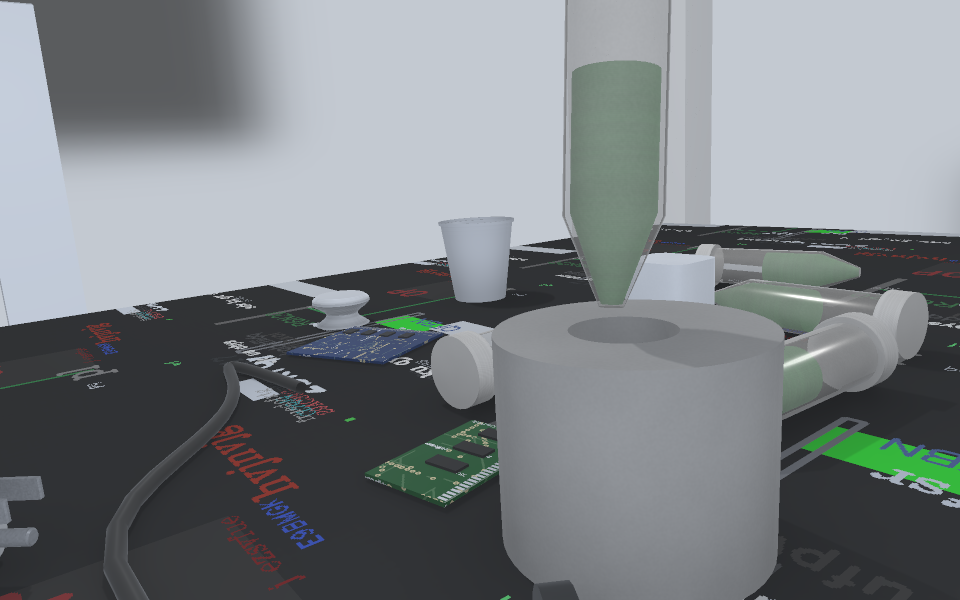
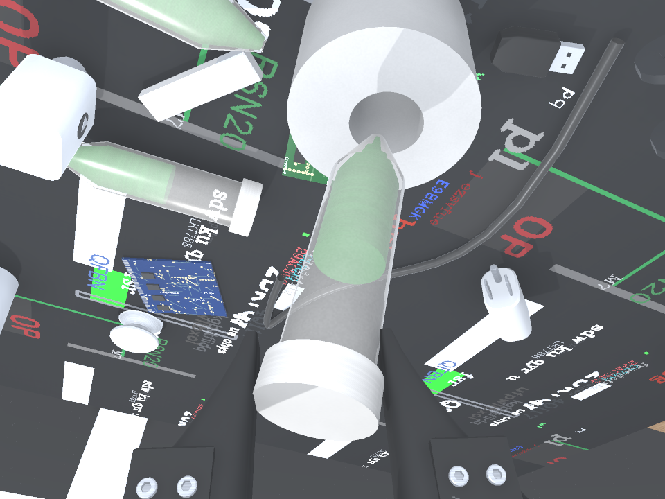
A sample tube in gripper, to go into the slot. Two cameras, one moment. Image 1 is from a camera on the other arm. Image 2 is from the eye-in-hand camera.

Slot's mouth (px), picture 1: [622, 329]
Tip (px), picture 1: [611, 306]
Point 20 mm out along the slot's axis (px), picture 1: [621, 252]
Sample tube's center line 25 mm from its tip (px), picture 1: [613, 211]
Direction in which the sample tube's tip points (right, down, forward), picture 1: [0.00, 1.00, 0.09]
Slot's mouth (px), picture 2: [386, 124]
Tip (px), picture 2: [376, 140]
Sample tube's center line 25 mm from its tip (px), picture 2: [366, 184]
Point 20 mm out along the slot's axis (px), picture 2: [385, 158]
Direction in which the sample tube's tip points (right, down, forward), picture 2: [0.20, -0.75, 0.64]
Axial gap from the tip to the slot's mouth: 5.0 mm
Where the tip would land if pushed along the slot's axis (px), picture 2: [376, 132]
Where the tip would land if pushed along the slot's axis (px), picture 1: [611, 325]
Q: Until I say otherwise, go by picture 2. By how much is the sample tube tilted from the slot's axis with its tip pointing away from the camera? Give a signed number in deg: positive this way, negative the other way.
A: +1
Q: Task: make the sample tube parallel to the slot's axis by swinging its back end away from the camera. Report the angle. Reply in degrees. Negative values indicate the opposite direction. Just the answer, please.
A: +1
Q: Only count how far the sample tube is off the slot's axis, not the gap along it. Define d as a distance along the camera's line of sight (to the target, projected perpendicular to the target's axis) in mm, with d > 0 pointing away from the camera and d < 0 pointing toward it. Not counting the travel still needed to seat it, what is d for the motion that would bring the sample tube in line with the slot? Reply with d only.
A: -3.7
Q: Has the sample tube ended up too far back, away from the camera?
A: Yes
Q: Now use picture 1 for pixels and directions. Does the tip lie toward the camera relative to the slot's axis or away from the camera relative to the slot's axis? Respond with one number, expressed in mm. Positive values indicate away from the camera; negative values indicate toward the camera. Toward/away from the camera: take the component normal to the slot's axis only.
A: +4.2
